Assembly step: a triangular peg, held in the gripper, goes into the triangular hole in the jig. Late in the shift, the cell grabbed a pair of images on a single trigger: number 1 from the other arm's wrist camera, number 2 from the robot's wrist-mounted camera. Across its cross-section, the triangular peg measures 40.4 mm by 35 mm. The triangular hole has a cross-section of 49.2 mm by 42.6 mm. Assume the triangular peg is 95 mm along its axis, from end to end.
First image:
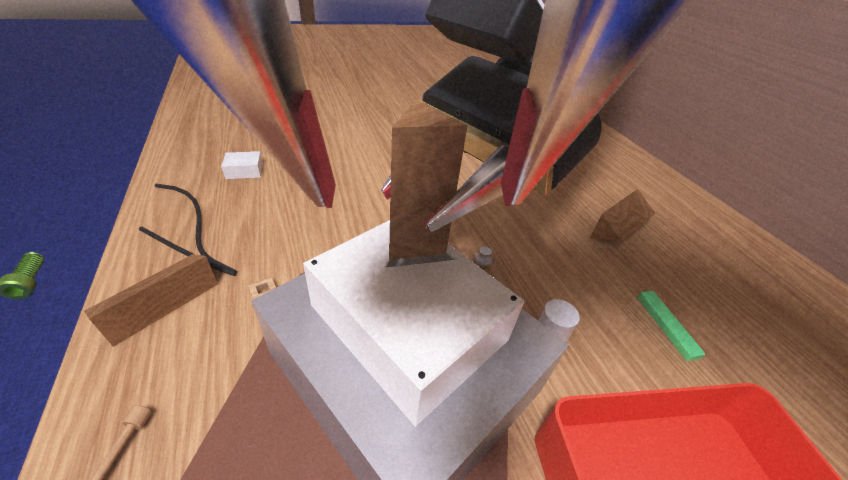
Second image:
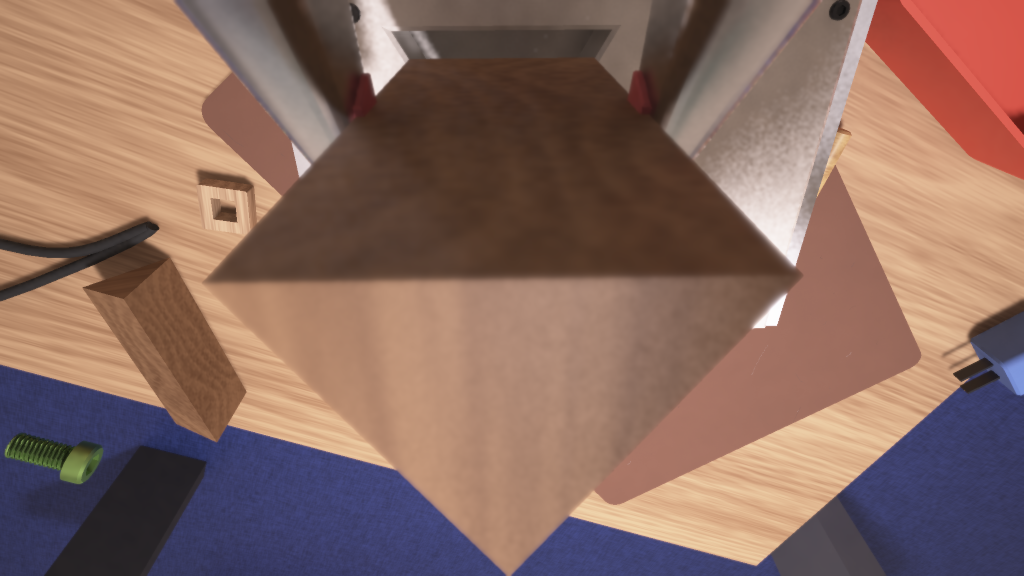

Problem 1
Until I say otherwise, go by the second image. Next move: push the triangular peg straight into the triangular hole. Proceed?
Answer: Not yet. Shift the triangular peg 2.4 mm up in the image. Then push it straight in.
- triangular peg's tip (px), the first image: [414, 245]
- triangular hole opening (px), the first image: [416, 248]
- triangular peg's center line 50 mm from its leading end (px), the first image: [419, 186]
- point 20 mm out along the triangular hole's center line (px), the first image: [418, 227]
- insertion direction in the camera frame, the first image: [-0.08, 0.74, 0.67]
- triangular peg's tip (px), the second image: [502, 112]
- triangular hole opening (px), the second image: [502, 97]
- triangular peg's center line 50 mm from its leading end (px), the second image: [503, 193]
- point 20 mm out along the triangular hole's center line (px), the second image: [503, 119]
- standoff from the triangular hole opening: 4.6 mm
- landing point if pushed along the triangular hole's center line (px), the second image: [502, 108]
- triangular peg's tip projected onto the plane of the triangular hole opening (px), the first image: [414, 250]
